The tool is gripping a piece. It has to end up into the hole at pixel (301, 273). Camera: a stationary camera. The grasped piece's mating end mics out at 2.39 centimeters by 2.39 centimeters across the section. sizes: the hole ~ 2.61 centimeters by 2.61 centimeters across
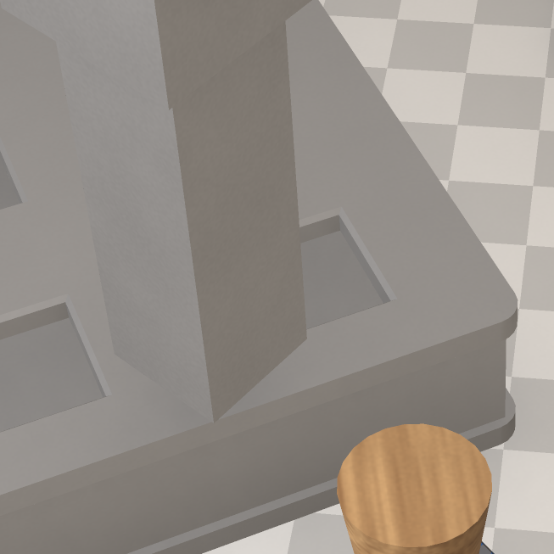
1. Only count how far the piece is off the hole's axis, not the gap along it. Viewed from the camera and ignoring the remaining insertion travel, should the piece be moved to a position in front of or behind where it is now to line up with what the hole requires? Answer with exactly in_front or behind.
behind

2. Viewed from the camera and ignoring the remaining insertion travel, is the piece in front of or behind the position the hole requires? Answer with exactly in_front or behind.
in_front

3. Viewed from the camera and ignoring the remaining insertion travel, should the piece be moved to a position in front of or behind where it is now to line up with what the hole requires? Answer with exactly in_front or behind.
behind

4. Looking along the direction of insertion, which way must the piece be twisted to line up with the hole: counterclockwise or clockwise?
clockwise

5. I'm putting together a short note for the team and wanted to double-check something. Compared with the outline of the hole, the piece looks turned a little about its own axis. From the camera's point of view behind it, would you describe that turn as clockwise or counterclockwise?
Counterclockwise

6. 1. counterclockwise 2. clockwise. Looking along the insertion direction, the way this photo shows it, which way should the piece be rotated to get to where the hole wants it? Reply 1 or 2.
2

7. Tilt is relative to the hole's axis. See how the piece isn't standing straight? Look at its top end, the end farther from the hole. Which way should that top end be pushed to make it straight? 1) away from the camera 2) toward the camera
1

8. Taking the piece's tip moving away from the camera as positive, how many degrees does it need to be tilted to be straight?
-3.3°

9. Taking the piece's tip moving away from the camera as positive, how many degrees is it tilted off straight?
3.3°

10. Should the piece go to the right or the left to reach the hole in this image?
The right

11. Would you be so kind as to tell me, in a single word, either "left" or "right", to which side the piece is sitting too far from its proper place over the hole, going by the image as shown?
left

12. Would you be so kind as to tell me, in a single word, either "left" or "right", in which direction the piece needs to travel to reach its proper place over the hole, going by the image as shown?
right
